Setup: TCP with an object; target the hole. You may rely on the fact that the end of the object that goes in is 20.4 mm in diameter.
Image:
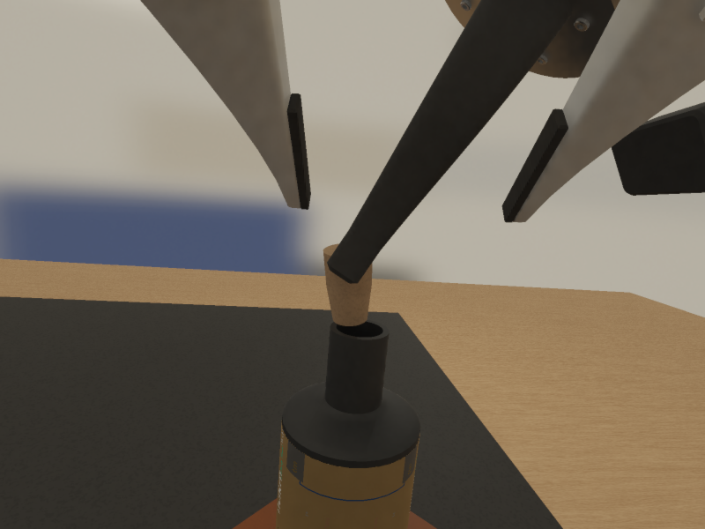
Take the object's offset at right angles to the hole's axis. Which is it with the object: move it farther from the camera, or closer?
Move it closer to the camera, 6.2 mm.

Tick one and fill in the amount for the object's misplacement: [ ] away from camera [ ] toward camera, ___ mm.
Away from camera, 6.2 mm

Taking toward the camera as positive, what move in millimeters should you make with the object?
6.2 mm

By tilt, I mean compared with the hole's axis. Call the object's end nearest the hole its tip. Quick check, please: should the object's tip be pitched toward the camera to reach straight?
Yes

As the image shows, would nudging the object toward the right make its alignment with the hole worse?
No

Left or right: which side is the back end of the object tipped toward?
Left

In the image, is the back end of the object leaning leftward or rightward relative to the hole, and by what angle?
Leftward, 6°
